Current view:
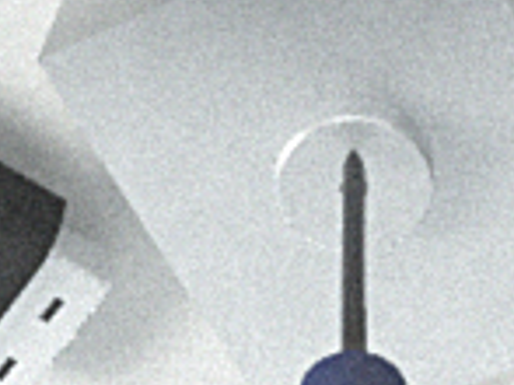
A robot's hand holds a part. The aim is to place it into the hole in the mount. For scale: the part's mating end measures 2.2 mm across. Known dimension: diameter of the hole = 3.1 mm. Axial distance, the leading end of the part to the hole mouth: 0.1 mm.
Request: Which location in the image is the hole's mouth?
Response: [354, 188]

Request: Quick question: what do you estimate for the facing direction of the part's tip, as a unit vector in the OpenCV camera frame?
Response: [0.00, -0.53, 0.85]

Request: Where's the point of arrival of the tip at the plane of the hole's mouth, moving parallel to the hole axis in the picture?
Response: [353, 148]

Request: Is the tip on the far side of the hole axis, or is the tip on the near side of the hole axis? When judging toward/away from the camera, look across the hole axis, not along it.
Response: Near side

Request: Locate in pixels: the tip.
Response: [353, 149]

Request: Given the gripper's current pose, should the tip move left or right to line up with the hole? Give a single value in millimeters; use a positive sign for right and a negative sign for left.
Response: 0

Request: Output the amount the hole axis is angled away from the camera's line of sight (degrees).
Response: 32

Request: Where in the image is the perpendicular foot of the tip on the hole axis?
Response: [354, 189]
